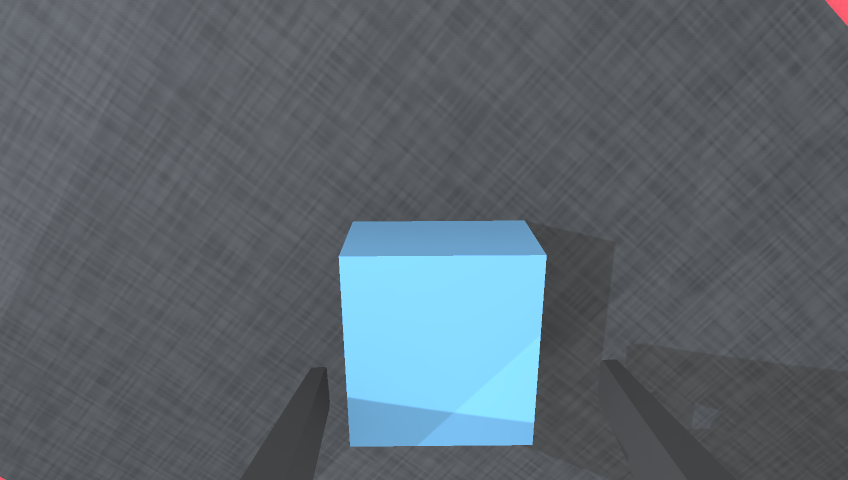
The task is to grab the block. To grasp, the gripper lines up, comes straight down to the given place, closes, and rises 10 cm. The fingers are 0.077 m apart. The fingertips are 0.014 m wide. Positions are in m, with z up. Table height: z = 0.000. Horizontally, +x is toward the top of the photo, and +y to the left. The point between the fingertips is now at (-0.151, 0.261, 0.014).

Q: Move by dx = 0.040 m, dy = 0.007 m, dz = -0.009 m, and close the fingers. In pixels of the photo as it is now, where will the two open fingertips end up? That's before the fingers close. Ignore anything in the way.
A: (299, 242) and (579, 235)

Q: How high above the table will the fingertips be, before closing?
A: 0.005 m

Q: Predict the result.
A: It's held firmly, and lifts cleanly.

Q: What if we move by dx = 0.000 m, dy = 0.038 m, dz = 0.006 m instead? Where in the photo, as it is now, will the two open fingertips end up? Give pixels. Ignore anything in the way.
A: (184, 399) and (467, 391)

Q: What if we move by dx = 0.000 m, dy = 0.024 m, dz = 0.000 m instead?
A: (243, 385) and (514, 378)
